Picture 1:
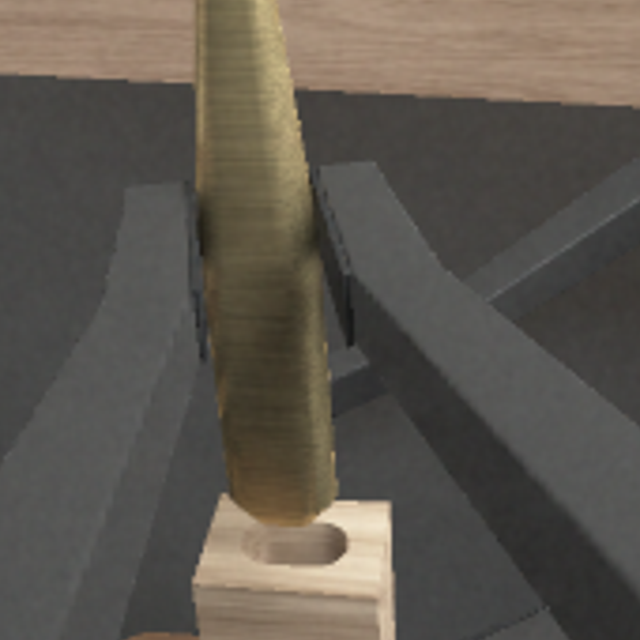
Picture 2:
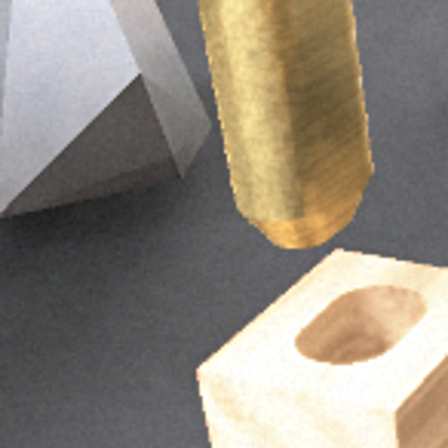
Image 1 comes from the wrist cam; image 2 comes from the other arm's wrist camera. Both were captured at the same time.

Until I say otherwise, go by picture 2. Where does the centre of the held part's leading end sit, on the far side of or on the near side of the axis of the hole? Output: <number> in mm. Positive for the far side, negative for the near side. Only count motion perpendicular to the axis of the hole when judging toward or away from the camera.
2.3
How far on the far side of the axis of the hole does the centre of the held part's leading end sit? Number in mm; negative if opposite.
2.3
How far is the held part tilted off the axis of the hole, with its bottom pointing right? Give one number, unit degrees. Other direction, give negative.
1.0
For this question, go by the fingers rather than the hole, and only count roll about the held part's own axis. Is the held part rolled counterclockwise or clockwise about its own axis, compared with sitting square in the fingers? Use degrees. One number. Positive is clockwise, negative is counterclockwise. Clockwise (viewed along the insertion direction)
17.8
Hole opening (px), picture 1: [294, 542]
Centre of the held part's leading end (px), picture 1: [284, 513]
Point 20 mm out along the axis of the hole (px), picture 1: [284, 433]
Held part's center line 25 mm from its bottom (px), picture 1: [270, 368]
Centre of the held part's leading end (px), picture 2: [312, 227]
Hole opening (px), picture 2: [362, 323]
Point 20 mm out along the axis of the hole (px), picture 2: [337, 117]
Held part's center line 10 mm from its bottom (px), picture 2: [295, 121]
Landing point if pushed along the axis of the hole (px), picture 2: [324, 315]
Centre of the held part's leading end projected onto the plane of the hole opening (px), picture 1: [289, 561]
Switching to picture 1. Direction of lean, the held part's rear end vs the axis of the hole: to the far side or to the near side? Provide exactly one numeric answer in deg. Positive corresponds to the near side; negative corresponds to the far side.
1.1
